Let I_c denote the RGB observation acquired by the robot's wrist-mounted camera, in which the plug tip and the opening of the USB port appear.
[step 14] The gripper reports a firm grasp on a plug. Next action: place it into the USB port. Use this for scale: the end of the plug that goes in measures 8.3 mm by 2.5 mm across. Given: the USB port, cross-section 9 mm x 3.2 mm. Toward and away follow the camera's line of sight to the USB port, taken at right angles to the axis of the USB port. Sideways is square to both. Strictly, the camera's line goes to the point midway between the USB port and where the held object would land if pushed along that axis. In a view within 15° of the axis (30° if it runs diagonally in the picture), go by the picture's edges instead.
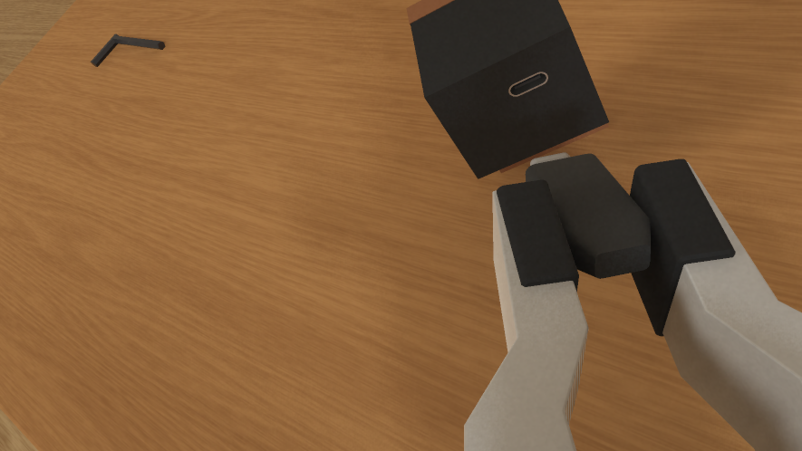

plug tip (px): (549, 160)
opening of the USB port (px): (528, 84)
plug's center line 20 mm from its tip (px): (584, 208)
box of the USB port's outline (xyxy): [510, 73, 546, 94]
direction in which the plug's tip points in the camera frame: [-0.12, -0.52, 0.84]
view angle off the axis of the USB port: 40°
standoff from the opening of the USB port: 31.0 mm
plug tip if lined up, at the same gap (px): (559, 173)
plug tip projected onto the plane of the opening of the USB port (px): (518, 70)

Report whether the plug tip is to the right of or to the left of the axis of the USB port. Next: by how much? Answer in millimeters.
left, 1.1 mm

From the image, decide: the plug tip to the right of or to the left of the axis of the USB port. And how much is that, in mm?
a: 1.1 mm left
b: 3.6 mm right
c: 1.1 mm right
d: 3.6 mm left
a

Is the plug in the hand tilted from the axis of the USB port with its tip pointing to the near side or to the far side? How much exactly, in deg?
far side, 14°

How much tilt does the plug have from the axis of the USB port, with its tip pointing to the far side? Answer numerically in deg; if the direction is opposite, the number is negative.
+14

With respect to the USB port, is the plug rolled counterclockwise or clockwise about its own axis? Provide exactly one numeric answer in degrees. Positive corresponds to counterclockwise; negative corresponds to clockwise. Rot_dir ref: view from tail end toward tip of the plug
-22

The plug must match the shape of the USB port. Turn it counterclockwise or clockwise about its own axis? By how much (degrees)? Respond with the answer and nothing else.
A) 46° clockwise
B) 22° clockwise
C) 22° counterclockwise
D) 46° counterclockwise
C

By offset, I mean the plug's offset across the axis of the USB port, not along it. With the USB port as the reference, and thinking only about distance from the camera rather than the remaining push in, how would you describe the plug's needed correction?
Further from the camera

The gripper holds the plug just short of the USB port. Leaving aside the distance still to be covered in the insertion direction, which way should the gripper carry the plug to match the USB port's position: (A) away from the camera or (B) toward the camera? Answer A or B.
A

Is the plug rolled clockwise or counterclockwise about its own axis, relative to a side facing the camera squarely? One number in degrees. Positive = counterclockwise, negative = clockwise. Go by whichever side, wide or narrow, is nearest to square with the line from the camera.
-29
